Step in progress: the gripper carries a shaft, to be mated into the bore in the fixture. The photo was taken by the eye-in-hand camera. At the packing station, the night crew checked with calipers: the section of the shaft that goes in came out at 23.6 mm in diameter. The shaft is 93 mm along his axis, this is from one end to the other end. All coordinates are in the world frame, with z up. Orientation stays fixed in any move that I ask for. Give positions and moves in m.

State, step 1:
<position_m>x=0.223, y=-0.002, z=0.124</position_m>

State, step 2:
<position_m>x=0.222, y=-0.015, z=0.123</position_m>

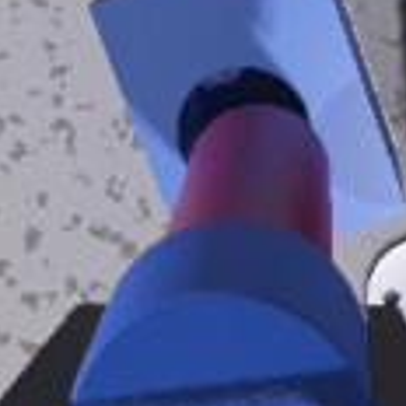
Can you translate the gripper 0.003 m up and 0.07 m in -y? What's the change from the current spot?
x=0.000, y=-0.070, z=0.003
